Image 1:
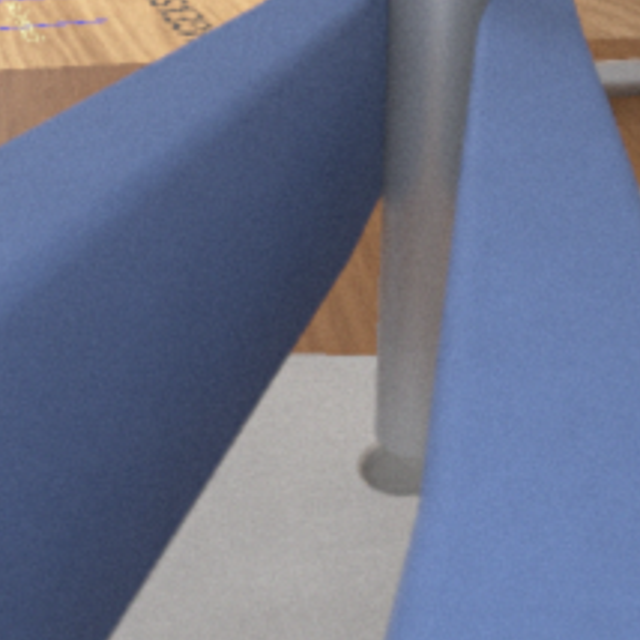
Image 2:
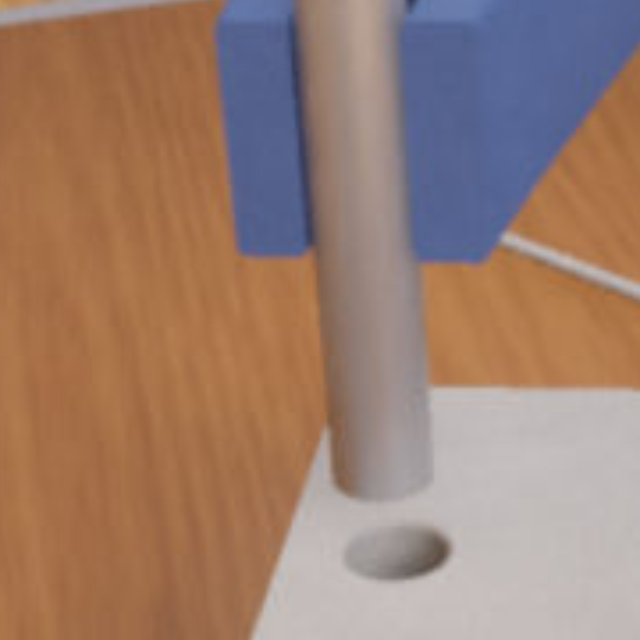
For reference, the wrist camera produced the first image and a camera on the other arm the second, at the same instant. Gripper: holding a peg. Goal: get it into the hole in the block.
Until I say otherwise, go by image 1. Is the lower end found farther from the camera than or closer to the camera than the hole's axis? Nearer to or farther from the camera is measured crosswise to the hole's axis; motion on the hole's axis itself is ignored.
Closer

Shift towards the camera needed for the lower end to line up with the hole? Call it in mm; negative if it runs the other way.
-3.6

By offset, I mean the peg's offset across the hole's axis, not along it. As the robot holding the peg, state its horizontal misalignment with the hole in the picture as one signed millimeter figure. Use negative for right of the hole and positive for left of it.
-1.2 mm

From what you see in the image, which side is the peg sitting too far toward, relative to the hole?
The right

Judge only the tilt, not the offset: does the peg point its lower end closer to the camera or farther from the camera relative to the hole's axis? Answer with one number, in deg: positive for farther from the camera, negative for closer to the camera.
0

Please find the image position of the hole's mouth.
(411, 463)

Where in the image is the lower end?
(424, 428)

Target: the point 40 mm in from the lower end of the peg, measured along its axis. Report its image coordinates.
(439, 56)

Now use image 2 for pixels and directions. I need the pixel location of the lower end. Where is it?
(383, 476)

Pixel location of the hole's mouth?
(395, 549)

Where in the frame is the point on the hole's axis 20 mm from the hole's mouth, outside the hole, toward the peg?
(383, 372)

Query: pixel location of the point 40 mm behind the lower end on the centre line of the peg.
(356, 98)

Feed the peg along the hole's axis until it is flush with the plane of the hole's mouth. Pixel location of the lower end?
(387, 530)

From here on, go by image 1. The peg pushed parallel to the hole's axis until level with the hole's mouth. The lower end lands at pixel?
(422, 484)
